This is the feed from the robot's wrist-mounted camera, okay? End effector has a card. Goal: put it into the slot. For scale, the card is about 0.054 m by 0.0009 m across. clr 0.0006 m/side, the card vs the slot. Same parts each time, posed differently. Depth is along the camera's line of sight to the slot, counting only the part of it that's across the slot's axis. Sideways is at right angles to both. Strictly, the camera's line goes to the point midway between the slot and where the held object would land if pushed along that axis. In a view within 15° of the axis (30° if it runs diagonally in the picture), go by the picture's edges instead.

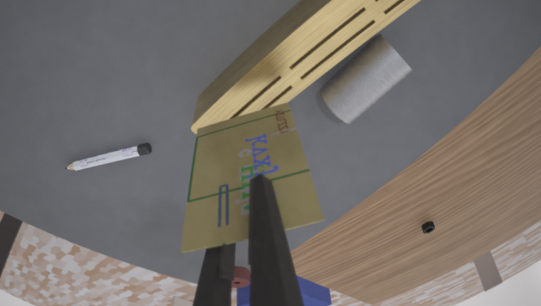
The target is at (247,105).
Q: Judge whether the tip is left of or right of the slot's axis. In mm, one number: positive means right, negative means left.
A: -3.4
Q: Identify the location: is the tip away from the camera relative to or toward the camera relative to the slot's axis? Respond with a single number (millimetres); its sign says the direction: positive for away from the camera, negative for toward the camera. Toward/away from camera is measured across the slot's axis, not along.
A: -4.1
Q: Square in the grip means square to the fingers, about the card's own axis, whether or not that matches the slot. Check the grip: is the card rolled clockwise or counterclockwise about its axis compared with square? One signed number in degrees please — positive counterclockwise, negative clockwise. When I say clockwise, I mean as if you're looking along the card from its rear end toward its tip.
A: -27
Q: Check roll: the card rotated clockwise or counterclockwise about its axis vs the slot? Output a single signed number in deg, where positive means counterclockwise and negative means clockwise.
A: -29

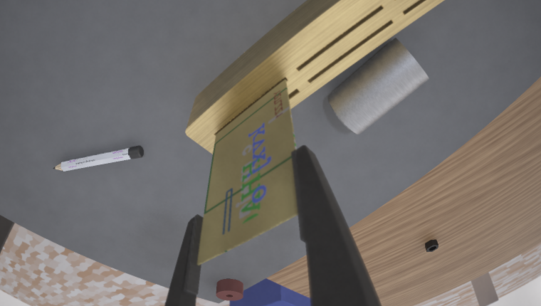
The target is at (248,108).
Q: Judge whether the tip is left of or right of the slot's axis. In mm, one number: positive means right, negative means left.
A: 0.0
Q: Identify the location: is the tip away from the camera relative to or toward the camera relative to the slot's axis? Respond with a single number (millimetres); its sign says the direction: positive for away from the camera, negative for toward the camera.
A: 0.0
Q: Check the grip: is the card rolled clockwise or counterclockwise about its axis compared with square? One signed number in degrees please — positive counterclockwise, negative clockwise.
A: 0
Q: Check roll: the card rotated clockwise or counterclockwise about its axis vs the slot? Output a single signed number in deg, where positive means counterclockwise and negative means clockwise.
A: 0

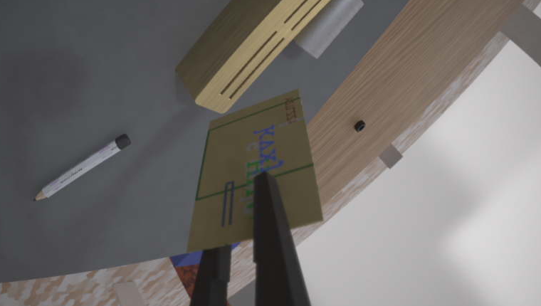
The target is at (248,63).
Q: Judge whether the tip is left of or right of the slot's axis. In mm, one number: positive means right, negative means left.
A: -14.4
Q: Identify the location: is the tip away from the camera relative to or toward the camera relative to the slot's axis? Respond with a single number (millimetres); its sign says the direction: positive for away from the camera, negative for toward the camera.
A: -9.9
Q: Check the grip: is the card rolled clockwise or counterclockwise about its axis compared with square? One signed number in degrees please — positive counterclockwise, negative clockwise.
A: -20
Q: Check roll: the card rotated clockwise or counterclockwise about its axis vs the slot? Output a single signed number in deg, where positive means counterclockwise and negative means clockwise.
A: -20

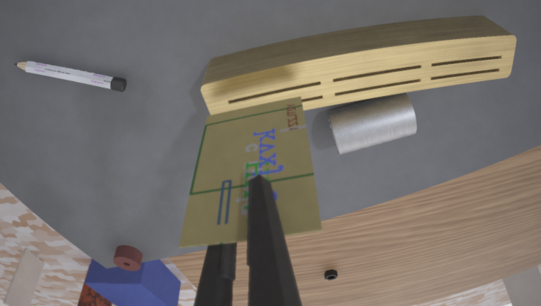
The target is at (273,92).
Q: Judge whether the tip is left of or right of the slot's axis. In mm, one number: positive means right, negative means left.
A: -11.9
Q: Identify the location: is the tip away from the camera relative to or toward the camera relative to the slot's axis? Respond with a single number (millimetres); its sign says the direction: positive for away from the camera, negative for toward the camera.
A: 2.3
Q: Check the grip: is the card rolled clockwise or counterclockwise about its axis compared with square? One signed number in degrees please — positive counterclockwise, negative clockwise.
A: -29
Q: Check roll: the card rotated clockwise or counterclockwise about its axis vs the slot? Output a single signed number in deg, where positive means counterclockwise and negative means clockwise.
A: 0
